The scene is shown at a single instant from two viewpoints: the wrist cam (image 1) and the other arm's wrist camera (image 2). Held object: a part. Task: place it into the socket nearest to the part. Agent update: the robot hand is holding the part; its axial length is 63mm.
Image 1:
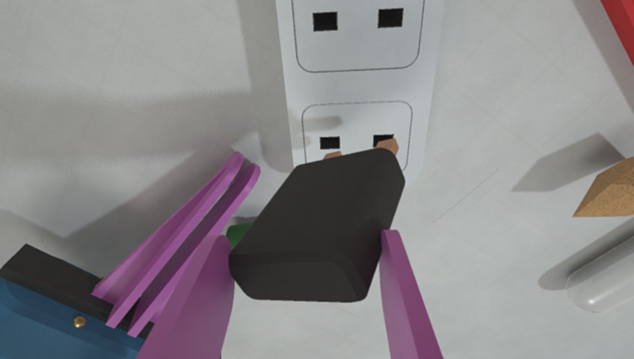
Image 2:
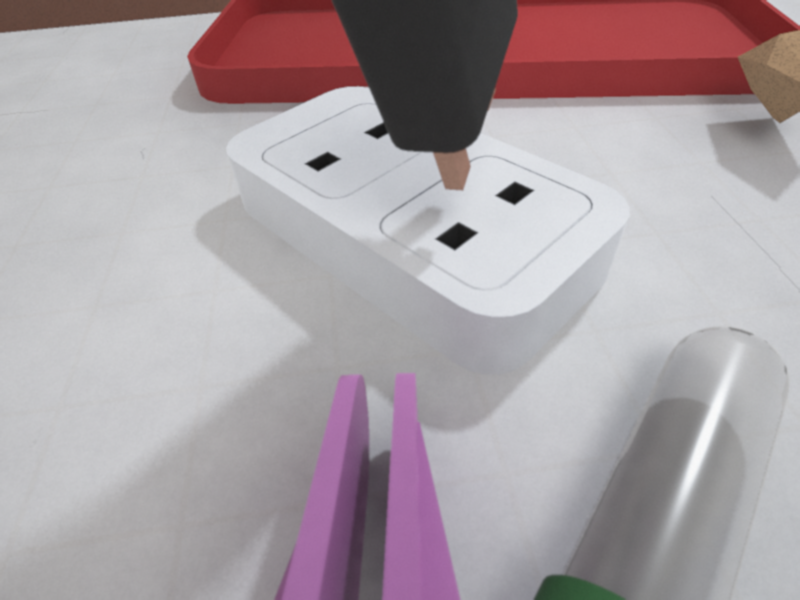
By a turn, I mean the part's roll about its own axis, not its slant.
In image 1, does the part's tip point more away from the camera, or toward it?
away
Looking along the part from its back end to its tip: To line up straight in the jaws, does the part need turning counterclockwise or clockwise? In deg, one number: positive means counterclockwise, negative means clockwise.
-24
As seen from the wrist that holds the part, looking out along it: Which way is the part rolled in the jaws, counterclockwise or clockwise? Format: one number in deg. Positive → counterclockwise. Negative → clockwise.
24
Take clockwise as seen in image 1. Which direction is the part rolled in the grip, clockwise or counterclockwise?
counterclockwise
